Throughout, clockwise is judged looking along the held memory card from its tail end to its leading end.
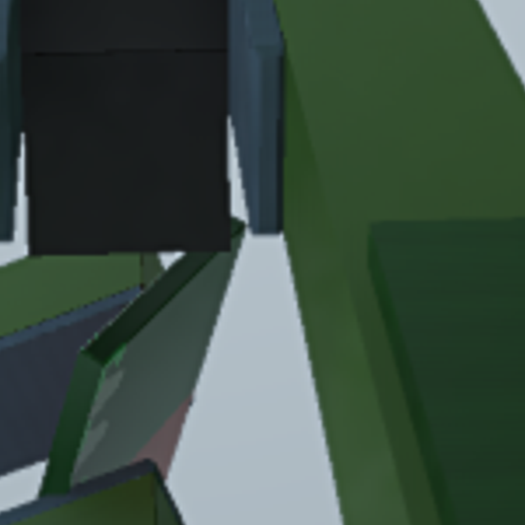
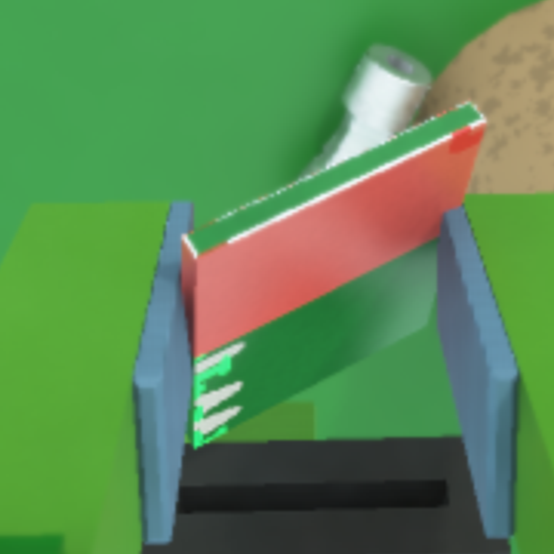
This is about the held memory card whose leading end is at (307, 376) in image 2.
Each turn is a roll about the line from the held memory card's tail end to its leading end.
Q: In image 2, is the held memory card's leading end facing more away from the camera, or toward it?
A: away
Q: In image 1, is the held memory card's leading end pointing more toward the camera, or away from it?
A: toward
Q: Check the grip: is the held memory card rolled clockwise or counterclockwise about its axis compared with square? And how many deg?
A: 30 degrees counterclockwise
